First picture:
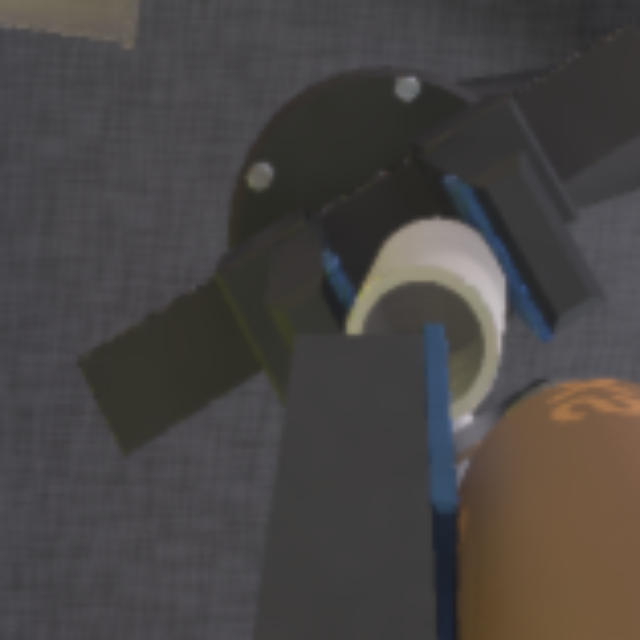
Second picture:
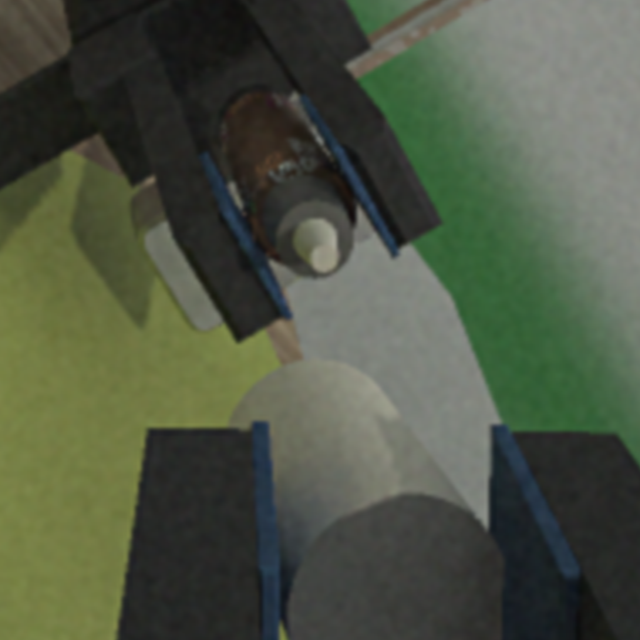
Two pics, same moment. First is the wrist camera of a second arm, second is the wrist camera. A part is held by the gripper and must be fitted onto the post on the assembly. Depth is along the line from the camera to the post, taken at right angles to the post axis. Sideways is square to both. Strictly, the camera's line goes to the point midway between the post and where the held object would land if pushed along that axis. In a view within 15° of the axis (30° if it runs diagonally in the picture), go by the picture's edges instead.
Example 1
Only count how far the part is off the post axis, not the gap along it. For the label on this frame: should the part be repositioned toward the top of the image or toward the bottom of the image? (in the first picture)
Top
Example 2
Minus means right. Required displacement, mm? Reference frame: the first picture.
-9 mm
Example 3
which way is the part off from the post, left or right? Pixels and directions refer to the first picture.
left
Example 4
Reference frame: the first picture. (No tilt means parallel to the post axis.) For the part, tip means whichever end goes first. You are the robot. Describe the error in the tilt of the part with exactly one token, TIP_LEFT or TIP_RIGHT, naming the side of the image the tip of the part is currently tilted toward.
TIP_LEFT
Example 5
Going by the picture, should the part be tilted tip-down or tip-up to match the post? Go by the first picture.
tip-up
